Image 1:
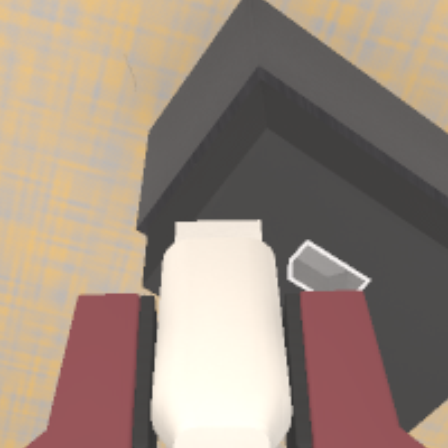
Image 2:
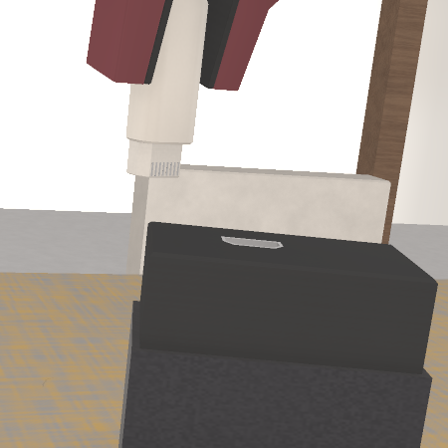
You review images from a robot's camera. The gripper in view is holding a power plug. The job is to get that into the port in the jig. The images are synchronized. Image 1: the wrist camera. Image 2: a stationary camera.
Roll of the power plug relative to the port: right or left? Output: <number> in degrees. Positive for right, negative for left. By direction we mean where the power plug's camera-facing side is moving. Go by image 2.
36.1
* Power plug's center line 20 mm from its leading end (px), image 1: [219, 308]
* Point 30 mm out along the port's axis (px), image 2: [267, 126]
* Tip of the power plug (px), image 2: [156, 175]
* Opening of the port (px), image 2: [252, 242]
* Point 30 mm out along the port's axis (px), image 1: [343, 377]
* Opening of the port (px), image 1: [324, 276]
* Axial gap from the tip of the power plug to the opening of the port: 1.46 cm
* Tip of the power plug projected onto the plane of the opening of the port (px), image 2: [150, 231]
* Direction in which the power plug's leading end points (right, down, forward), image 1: [0.03, -0.60, 0.80]
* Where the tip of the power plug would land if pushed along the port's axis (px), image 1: [217, 196]
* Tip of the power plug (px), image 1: [218, 238]

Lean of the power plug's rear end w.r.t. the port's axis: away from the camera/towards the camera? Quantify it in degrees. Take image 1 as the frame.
0.0°

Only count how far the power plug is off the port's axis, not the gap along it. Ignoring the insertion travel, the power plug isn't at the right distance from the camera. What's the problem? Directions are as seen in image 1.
It's too close to the camera.

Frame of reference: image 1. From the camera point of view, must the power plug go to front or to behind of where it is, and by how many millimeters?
To behind, 19.8 mm
